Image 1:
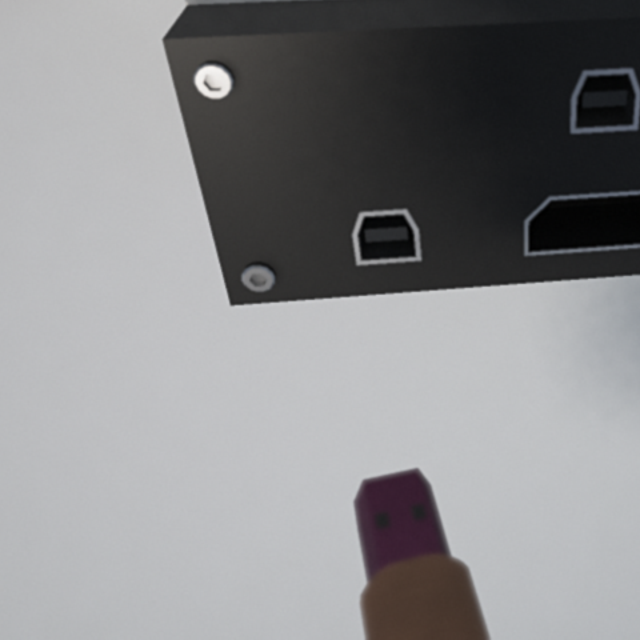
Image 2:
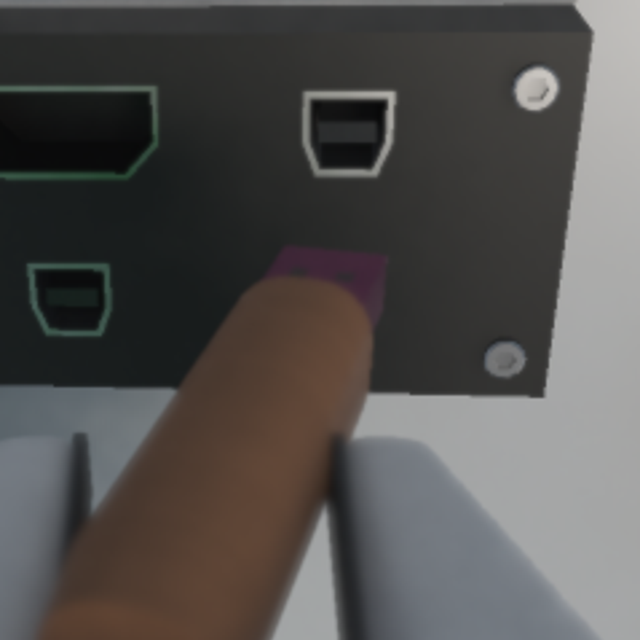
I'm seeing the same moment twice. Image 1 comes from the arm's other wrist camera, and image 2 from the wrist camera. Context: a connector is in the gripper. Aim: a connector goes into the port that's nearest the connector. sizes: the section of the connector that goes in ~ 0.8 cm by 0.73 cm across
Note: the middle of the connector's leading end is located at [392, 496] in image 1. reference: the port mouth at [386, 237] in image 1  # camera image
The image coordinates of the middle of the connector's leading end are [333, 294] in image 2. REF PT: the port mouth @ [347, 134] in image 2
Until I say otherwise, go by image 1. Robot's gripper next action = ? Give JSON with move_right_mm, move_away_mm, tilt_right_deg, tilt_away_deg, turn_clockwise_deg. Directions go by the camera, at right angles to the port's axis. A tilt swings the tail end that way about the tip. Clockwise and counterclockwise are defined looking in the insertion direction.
{"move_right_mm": -1.0, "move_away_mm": -0.9, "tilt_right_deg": -10, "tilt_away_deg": 0, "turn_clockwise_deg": -1}

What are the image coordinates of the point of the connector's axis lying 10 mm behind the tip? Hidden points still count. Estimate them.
[411, 577]

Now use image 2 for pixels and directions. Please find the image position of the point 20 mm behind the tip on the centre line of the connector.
[276, 402]

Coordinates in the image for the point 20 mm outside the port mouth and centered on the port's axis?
[346, 189]

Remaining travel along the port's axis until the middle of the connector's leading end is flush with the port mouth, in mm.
49.9 mm

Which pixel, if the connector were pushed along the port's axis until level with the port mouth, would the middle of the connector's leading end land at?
[339, 125]

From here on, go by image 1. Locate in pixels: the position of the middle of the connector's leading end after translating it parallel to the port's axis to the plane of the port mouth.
[392, 242]

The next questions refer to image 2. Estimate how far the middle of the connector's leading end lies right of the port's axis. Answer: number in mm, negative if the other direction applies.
-0.9

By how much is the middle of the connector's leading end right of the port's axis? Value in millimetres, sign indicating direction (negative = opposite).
-0.9
